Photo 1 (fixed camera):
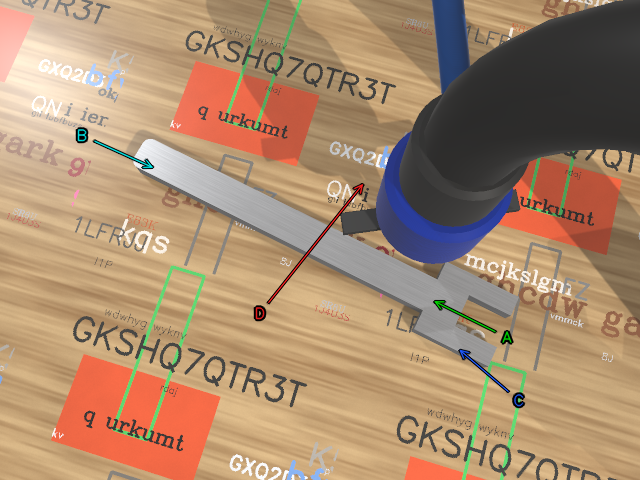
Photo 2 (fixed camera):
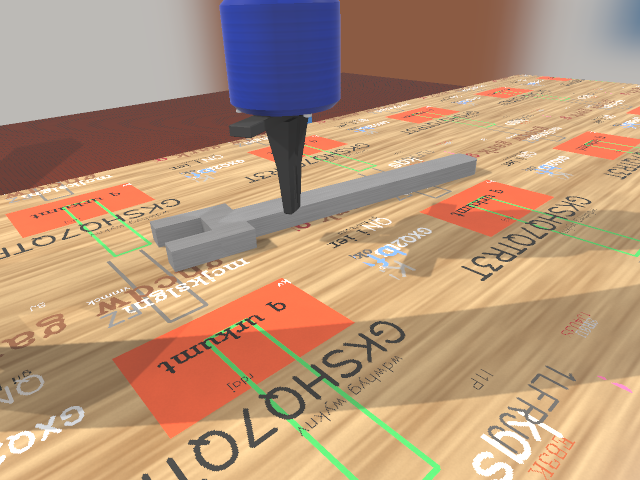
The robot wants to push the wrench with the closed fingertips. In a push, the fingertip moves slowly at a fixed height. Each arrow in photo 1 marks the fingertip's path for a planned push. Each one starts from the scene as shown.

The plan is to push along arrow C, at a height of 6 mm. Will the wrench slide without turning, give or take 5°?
Yes.

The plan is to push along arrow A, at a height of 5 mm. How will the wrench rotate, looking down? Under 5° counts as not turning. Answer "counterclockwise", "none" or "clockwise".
none

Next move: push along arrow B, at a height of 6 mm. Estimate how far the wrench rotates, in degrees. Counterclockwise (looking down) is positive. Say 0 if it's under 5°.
0
